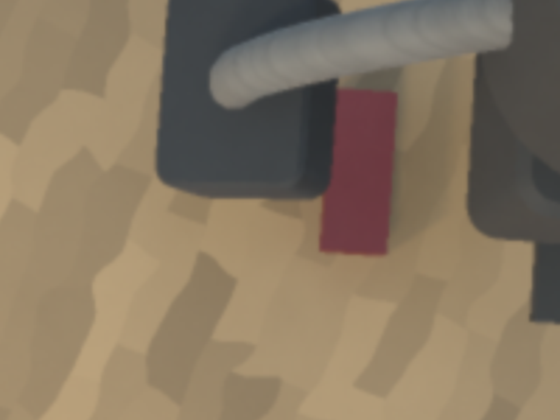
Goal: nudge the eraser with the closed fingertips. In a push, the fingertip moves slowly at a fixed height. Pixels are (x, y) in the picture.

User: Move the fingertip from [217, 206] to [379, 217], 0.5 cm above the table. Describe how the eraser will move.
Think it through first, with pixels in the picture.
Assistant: In the picture, it goes mostly right.
The center of mass is at [357, 172].
The push's line passes below the center of mass.
Pushing right, below the center of mass, turns it counterclockwise.
Answer: It slides, and turns counterclockwise by about 40° (seen from above).
